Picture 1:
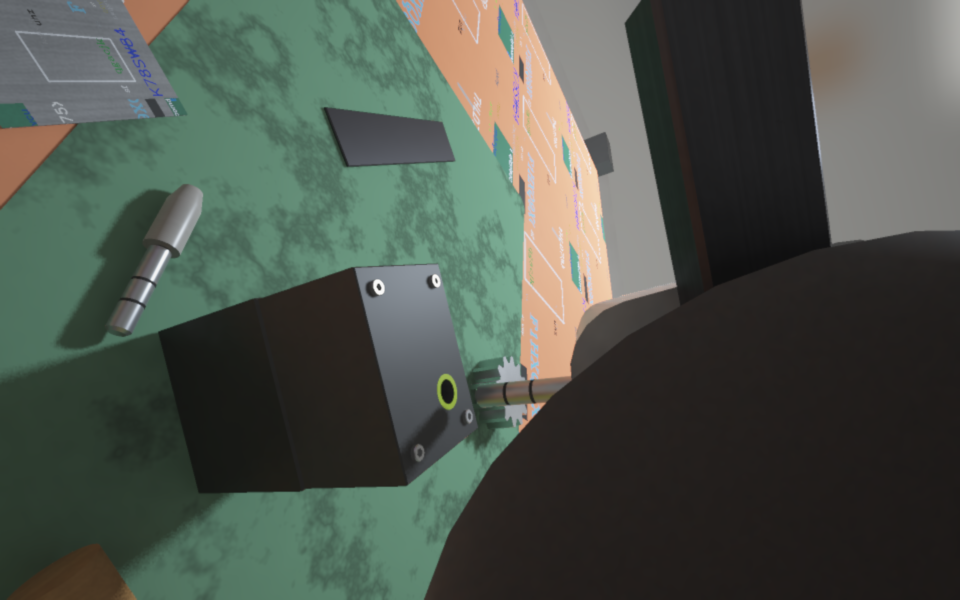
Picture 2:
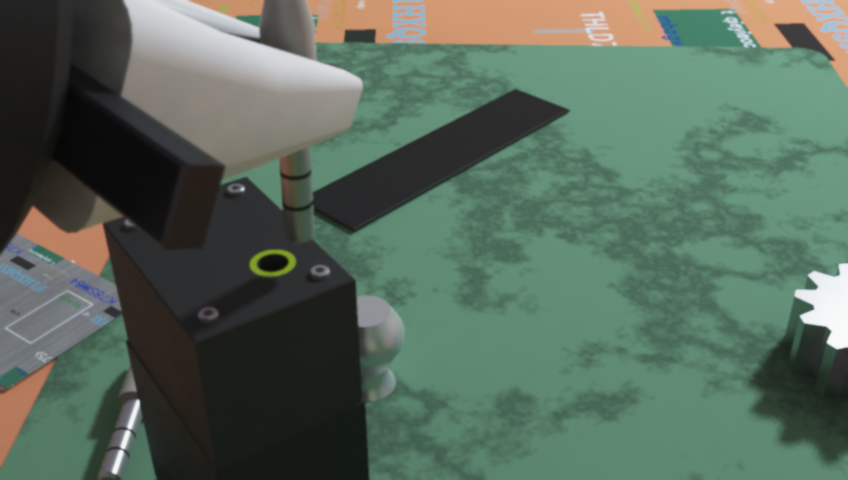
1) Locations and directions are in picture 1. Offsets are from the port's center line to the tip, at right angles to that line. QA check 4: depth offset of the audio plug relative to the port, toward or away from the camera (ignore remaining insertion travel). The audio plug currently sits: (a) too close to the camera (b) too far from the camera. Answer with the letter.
b
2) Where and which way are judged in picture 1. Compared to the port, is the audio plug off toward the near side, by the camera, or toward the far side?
Toward the far side, 5.8 mm.
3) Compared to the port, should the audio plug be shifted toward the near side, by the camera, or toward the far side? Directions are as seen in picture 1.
Toward the near side, 5.8 mm.
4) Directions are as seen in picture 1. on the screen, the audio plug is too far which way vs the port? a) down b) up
a
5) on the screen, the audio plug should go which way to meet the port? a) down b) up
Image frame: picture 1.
b
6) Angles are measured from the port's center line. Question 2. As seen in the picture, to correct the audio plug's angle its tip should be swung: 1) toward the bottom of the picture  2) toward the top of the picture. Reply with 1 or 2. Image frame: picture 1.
1
